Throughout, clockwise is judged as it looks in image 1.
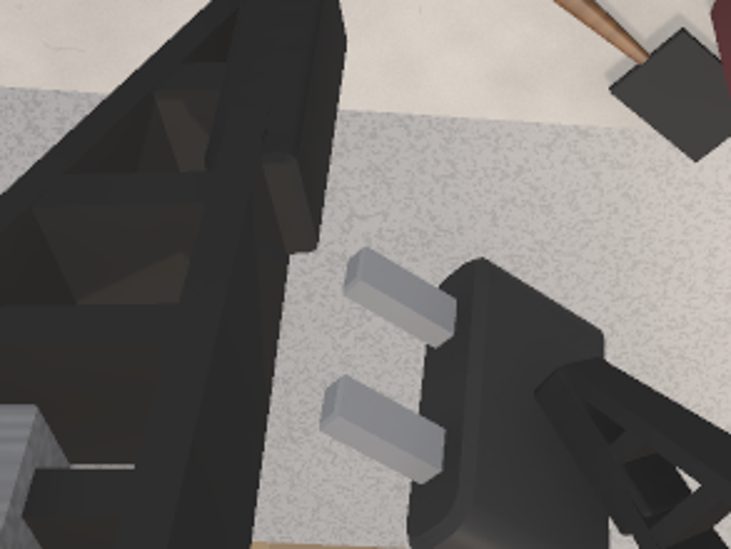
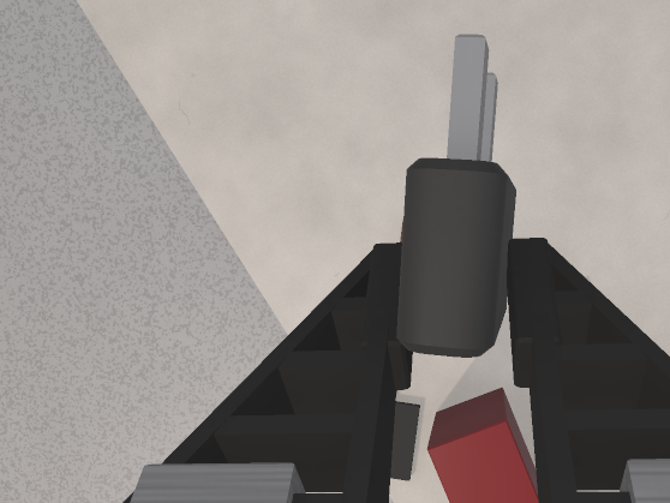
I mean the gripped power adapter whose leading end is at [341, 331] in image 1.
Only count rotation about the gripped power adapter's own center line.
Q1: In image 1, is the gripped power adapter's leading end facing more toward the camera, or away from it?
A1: Toward

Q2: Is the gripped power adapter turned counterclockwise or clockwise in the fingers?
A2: Clockwise
